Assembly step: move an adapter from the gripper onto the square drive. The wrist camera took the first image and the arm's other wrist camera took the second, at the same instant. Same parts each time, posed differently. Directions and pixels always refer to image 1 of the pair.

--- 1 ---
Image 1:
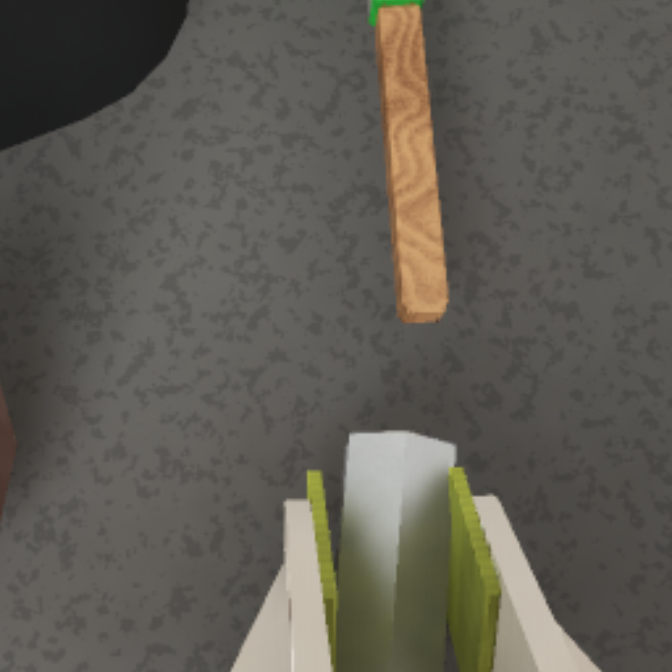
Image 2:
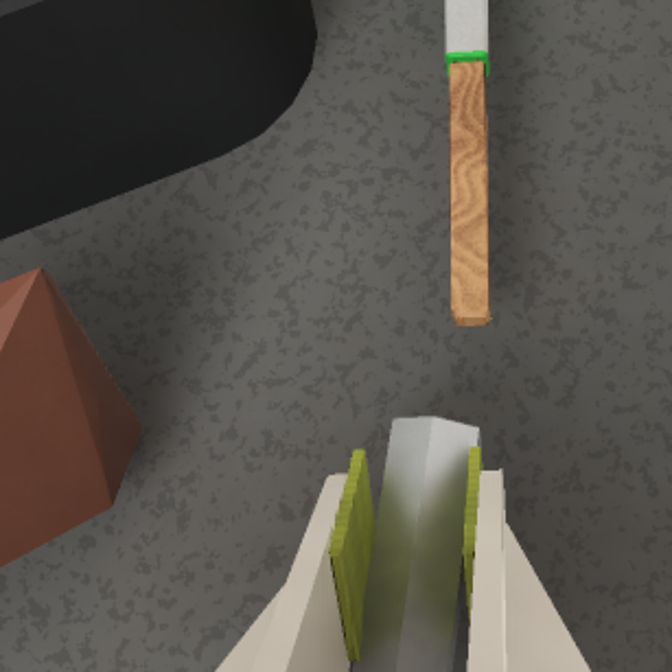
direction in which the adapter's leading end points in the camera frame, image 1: [0.13, -0.94, 0.31]

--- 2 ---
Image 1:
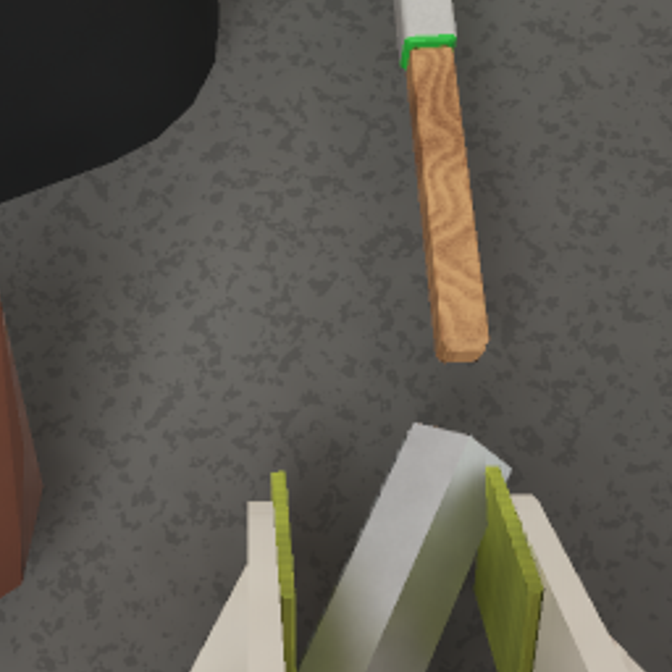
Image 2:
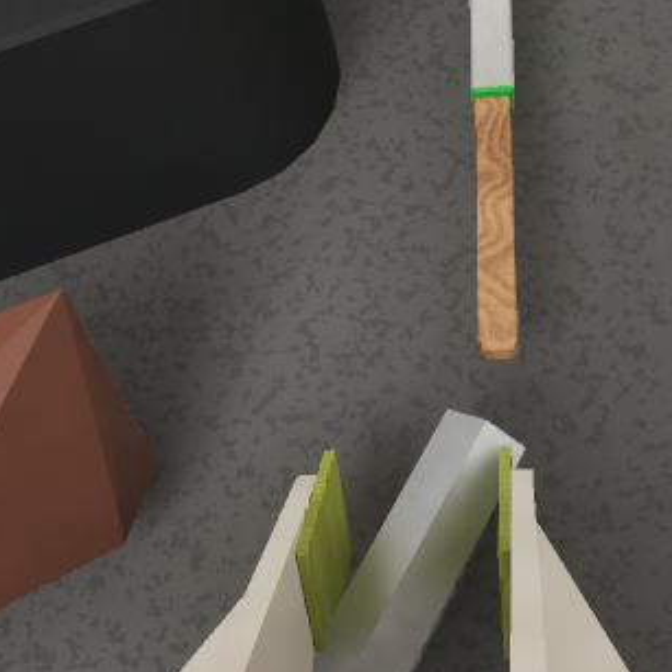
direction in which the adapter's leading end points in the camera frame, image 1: [0.46, -0.82, 0.33]

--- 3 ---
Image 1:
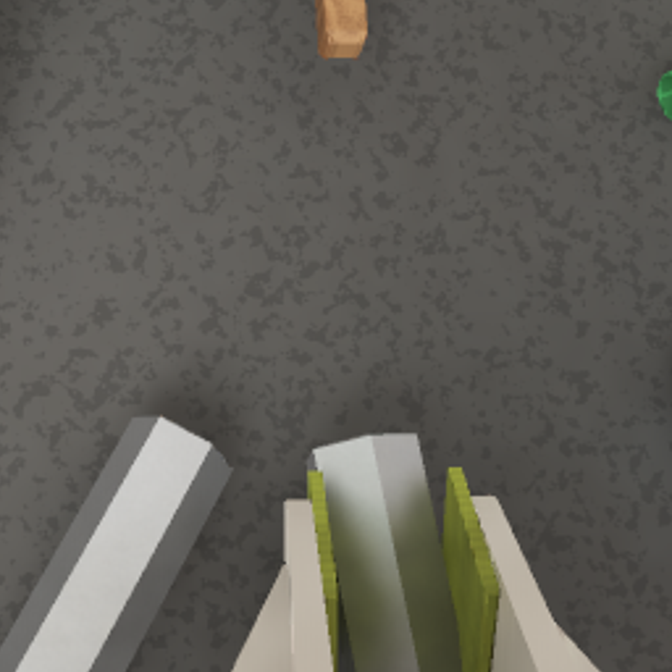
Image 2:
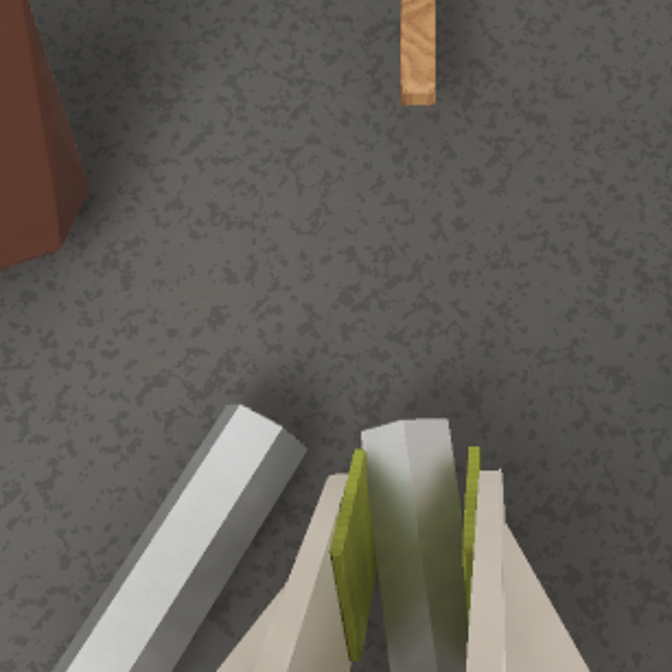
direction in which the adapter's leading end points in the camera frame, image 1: [-0.15, -0.95, 0.27]
